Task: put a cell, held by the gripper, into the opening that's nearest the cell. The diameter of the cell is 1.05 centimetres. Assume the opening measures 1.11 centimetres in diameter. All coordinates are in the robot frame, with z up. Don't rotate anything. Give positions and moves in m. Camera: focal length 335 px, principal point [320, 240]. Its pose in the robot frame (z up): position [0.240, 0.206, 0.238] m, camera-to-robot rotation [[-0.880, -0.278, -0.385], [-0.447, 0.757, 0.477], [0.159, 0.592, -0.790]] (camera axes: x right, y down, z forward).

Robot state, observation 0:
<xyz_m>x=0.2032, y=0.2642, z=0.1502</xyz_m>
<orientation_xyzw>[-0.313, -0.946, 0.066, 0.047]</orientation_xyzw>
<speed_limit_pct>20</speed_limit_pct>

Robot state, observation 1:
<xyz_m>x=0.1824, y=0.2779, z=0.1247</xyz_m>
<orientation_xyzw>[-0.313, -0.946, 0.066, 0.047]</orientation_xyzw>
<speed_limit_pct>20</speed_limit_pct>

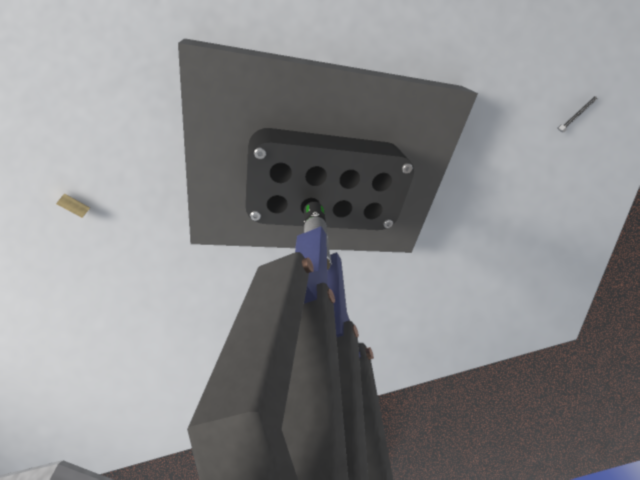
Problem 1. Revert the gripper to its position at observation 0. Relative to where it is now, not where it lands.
x=0.0208, y=-0.0137, z=0.0255
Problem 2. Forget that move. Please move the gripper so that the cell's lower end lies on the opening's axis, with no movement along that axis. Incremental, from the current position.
x=0.0000, y=0.0020, z=0.0000
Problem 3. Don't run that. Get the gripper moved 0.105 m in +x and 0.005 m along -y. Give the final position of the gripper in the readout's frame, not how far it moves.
x=0.2874, y=0.2729, z=0.1247
